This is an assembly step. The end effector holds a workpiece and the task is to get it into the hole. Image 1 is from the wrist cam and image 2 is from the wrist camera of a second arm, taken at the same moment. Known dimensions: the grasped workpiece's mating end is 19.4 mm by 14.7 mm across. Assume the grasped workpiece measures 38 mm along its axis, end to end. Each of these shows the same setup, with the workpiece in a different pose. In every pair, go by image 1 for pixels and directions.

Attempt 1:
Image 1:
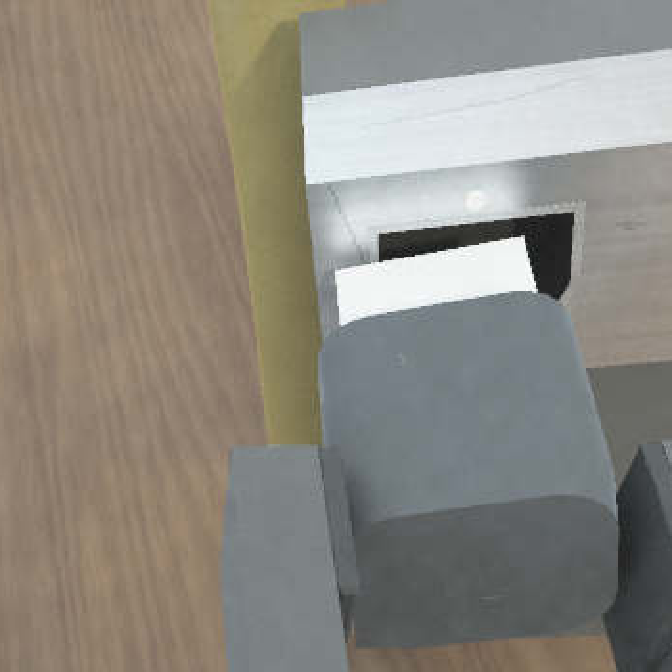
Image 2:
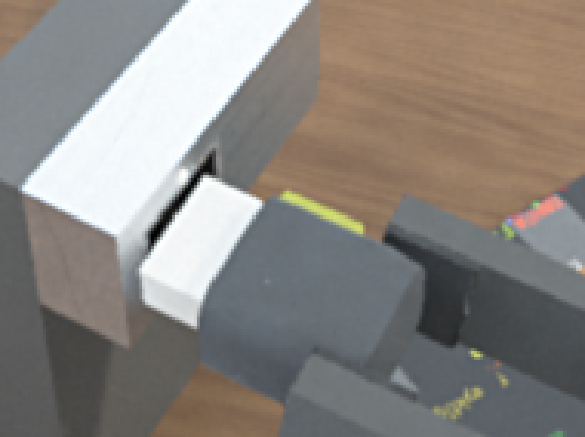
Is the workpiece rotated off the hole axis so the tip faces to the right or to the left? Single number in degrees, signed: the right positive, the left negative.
-1
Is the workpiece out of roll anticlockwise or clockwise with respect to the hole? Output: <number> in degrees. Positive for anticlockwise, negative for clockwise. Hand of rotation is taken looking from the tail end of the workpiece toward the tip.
+4
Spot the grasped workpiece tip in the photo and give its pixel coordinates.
(433, 306)

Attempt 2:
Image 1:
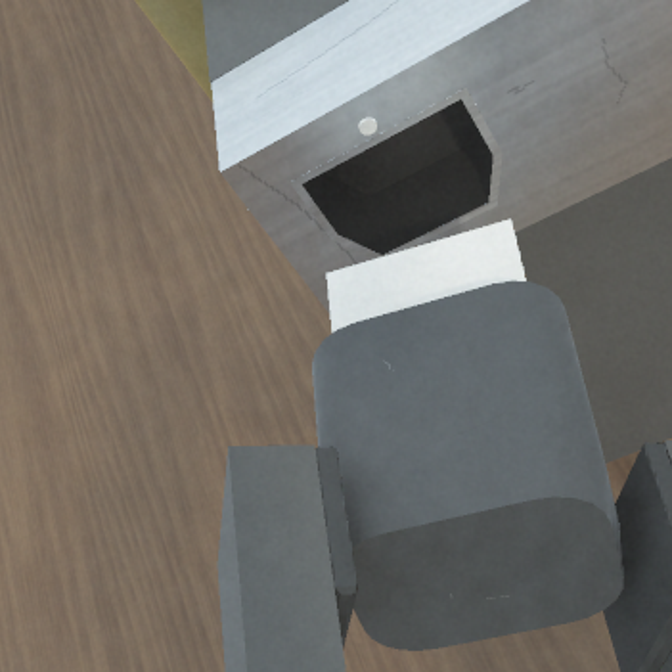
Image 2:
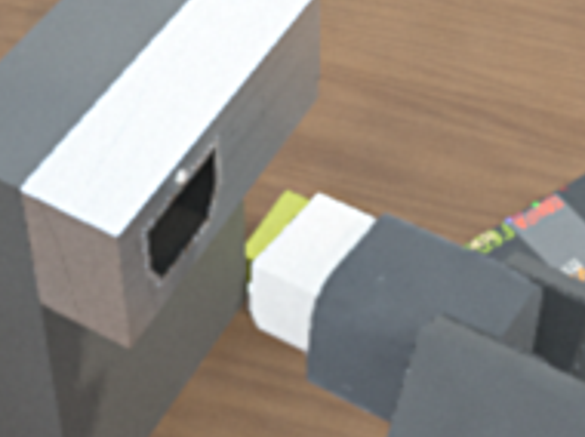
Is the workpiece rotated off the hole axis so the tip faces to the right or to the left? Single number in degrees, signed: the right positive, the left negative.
+2
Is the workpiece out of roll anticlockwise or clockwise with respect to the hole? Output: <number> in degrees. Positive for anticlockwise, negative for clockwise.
-11
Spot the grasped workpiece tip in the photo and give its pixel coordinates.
(432, 295)
